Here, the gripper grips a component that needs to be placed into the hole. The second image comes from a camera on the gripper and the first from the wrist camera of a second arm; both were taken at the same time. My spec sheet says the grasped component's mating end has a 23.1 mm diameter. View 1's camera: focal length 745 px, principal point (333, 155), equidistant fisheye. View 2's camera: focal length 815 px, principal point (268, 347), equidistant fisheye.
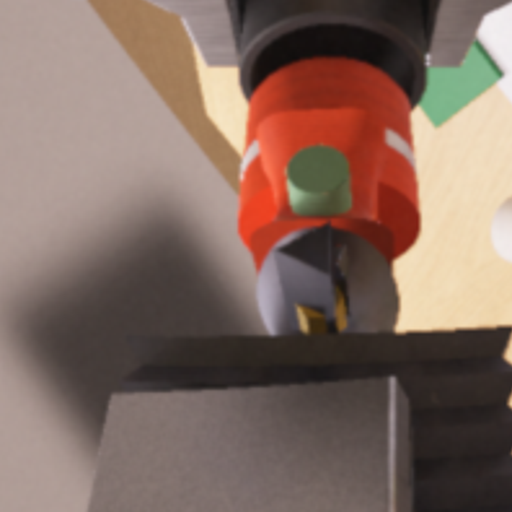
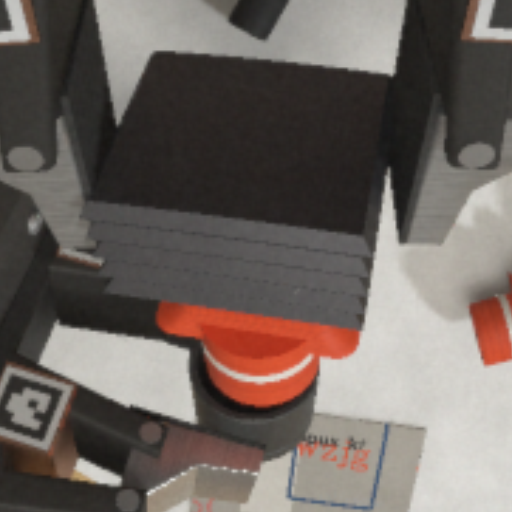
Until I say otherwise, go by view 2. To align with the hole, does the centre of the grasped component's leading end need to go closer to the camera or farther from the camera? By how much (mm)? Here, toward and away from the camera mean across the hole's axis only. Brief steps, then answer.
View 2: tip at (262, 357), hole at (254, 362)
View 1: tip at (329, 114), hole at (332, 84)
Let g be the gap along the axis, d the offset away from view 2's camera, and s the offset to the right in view 2
s ≈ 1.8 mm
In view 2 it looks 1.0 mm out along the axis: 0.47 g + 0.88 d - 0.01 s = 1.0
In view 1 it looks 4.3 mm out along the axis: 0.74 g - 0.17 d + 0.65 s = 4.3
Solving: g = 4.0 mm, d = -1.0 mm
Final answer: Farther, 1.0 mm
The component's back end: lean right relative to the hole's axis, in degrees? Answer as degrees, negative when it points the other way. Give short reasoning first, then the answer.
Tip at (262, 357)
50 mm back along its center line: (251, 192)
If it were straight, that would be at (265, 199)
The difference has a component of 13.6 px left
At about 6.64 px/mm, that's 13.6 / 6.64 = 2.0 mm
Its back end leans asin(2.0 / 50) = 2° that way, so its tip points right
Final answer: -2
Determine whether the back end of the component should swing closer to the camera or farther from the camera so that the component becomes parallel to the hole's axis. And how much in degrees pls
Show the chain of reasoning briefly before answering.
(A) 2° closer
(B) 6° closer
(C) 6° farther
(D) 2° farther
If it were straight, the component would be seen about 28° from end-on
It's seen about 30° from end-on
Its back end leans 30 - 28 = 2° farther from the camera, so its tip points closer to the camera
Final answer: A
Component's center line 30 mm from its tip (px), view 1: (330, 304)
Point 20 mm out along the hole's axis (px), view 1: (331, 202)
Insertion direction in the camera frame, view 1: [0.01, -0.80, 0.60]
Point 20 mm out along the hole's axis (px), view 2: (253, 311)
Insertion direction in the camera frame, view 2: [-0.01, 0.48, 0.88]
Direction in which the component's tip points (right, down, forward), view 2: [0.03, 0.51, 0.86]
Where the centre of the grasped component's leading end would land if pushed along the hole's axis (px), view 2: (262, 366)
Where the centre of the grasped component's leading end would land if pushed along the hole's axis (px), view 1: (329, 93)
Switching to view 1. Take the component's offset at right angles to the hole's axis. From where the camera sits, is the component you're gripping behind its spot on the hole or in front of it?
Behind
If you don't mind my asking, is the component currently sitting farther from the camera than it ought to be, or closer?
farther
